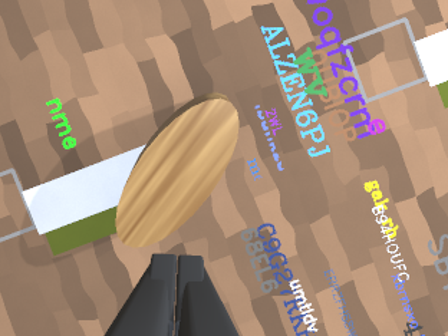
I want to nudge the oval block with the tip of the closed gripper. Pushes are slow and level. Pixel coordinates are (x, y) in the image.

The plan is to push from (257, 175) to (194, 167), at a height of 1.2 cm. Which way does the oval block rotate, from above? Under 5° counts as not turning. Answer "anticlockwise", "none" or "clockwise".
none
